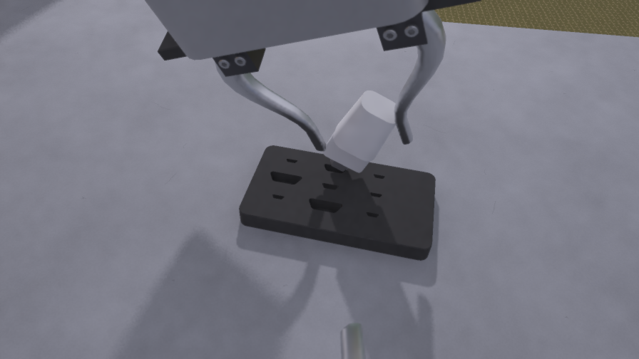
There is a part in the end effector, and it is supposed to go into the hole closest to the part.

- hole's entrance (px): (335, 168)
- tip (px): (337, 166)
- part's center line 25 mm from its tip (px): (357, 139)
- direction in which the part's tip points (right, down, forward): [-0.39, 0.56, 0.73]
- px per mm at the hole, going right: 1.7
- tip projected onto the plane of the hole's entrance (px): (337, 169)
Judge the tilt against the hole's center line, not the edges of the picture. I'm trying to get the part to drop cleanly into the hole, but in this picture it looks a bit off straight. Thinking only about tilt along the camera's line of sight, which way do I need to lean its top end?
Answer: Away from the camera
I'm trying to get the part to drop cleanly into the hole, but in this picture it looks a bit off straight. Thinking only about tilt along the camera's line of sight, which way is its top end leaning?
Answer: Toward the camera
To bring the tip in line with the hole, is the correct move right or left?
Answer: left
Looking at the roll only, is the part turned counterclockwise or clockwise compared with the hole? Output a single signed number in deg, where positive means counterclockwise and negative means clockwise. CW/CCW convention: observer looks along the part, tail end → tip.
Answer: -2
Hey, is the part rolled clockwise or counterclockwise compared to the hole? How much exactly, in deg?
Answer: 2° clockwise
